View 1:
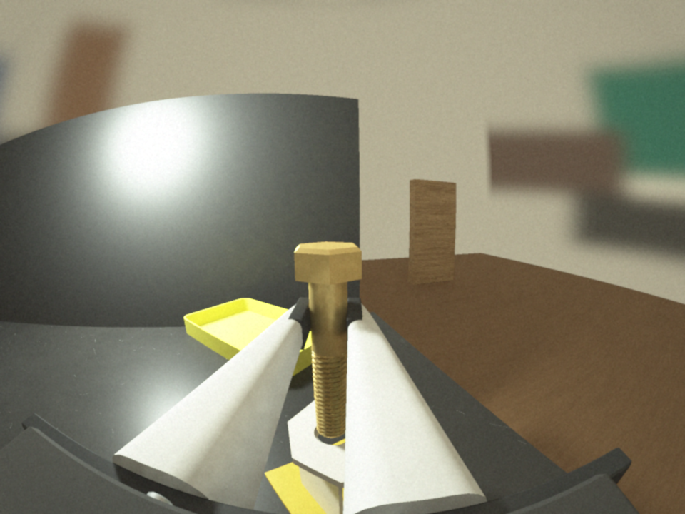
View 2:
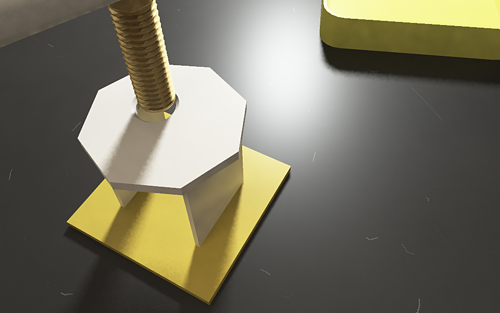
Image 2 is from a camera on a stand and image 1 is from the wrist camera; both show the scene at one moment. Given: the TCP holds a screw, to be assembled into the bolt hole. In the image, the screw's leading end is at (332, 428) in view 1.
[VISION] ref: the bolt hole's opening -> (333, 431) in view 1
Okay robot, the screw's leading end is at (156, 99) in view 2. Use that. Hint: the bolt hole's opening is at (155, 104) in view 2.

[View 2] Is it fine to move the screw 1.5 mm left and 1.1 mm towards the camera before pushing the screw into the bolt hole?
Yes. It's already straight, so go ahead.
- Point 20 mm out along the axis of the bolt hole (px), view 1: (332, 409)
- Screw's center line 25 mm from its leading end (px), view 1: (331, 399)
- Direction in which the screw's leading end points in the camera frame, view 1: [0.01, 0.99, 0.16]
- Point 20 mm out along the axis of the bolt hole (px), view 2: (147, 75)
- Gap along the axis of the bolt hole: 1.9 mm
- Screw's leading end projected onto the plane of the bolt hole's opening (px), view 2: (157, 102)
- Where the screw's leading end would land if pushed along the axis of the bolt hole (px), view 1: (332, 430)
